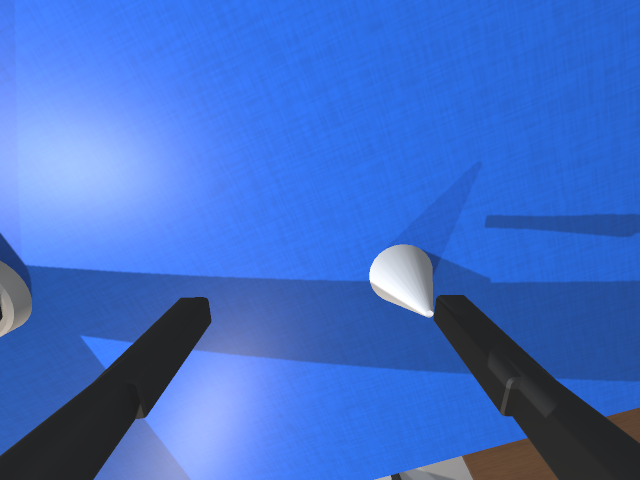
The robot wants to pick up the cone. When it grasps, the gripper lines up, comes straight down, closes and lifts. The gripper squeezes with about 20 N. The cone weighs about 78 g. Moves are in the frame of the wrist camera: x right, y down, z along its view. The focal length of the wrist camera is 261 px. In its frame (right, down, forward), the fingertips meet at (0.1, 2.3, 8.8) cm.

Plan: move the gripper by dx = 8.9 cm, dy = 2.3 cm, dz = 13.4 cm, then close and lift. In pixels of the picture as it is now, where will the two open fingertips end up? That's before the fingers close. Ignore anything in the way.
(380, 295) and (469, 294)

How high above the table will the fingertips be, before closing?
4.6 cm

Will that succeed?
Yes.

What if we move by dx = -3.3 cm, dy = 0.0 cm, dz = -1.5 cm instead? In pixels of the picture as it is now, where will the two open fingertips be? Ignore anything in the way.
(69, 325) and (339, 322)

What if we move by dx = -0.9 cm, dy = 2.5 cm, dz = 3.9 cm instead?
(225, 339) and (379, 338)
